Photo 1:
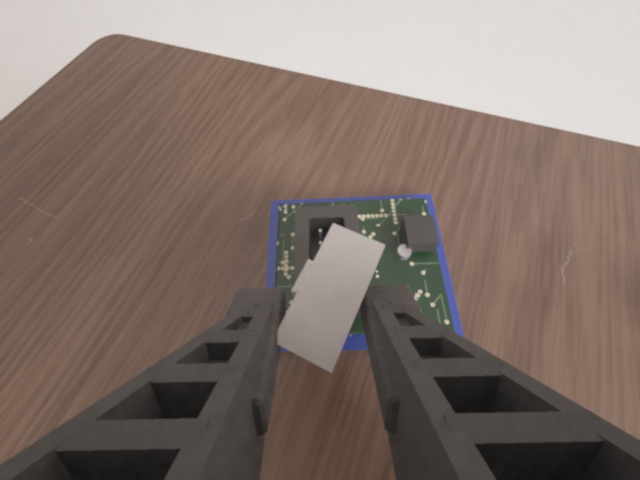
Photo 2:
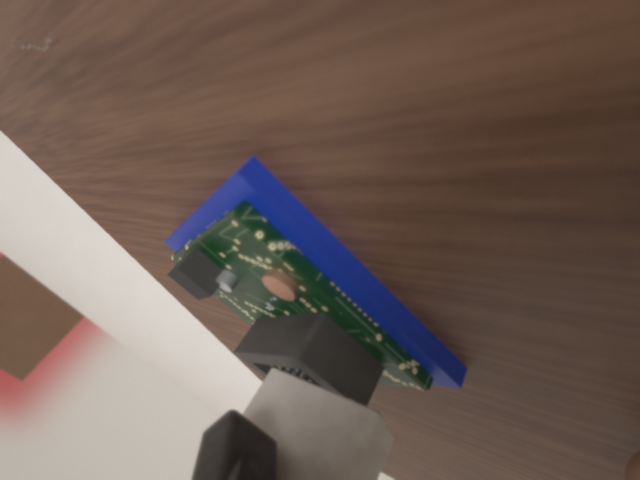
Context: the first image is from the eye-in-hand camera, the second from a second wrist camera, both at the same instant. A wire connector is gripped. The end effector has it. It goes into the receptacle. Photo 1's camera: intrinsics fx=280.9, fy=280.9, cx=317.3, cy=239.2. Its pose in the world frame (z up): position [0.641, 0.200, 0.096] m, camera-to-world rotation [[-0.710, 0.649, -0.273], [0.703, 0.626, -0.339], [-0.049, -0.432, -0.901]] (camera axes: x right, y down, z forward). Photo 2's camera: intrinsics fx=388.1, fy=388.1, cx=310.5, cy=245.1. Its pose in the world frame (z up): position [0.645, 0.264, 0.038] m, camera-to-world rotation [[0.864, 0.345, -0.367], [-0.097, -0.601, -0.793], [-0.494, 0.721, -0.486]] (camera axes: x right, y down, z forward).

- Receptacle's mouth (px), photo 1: (327, 253)
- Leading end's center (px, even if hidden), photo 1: (330, 311)
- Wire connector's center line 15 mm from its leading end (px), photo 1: (331, 299)
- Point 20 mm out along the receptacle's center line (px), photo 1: (326, 219)
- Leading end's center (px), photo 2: (329, 400)
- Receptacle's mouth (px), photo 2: (290, 379)
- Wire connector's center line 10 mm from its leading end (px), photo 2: (302, 452)
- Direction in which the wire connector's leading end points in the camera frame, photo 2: [0.50, -0.70, 0.52]
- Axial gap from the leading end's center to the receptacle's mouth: 3 mm
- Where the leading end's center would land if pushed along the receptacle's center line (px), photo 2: (336, 388)
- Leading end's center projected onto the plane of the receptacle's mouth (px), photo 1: (330, 313)

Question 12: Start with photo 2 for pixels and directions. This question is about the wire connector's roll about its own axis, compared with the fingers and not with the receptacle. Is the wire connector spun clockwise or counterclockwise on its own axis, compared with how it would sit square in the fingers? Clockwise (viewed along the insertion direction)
Clockwise

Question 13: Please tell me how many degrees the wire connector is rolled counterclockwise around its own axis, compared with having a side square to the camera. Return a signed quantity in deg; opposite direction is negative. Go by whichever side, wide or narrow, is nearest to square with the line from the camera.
30

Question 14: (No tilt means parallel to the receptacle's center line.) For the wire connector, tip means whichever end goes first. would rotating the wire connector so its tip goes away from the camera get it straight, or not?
no

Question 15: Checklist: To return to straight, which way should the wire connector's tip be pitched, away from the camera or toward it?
The tip should be pitched 2° toward the camera.

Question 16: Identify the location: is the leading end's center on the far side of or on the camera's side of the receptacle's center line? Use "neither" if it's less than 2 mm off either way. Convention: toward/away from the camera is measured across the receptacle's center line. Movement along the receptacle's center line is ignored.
Camera's side

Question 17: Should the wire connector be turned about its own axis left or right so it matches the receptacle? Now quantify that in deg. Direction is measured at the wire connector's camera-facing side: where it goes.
27° left
